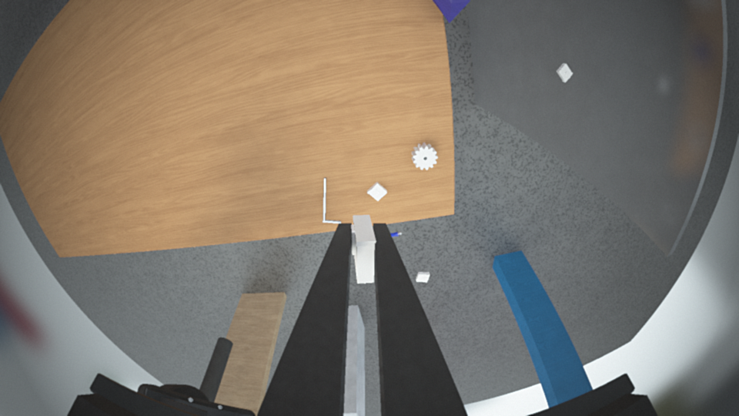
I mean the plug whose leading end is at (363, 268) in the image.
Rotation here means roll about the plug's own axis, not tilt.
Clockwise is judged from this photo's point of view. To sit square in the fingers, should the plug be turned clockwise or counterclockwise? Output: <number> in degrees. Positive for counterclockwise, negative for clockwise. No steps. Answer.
-5.1
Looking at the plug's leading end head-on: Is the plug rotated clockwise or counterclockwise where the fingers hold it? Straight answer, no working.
Clockwise
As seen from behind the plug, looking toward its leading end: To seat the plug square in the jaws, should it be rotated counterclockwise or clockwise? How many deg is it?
5.1° clockwise
